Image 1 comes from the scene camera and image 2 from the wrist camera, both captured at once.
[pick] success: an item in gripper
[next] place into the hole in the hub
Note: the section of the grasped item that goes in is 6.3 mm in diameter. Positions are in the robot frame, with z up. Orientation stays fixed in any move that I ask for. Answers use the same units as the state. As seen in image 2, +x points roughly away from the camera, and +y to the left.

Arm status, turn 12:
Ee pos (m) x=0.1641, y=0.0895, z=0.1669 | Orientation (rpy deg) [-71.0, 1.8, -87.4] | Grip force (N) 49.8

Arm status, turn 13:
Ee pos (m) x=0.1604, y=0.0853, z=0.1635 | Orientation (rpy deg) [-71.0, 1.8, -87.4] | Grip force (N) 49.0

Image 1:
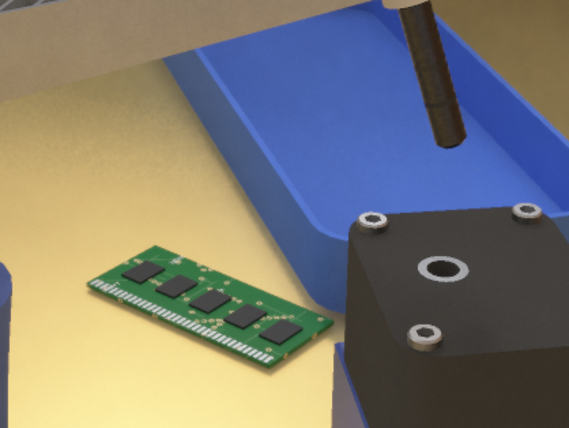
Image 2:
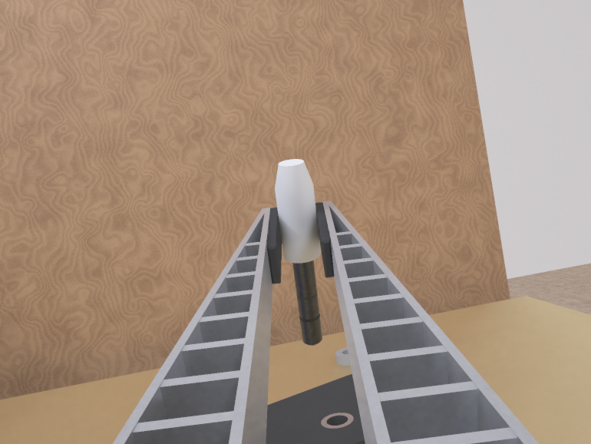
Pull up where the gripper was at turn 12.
x=0.1641, y=0.0895, z=0.1669

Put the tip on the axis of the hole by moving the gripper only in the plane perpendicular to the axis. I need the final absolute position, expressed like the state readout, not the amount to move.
x=0.1616, y=0.0813, z=0.1635

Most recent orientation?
[-71.0, 1.8, -87.4]

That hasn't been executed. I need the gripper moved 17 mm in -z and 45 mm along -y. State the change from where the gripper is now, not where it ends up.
x=0.0000, y=-0.0450, z=-0.0170
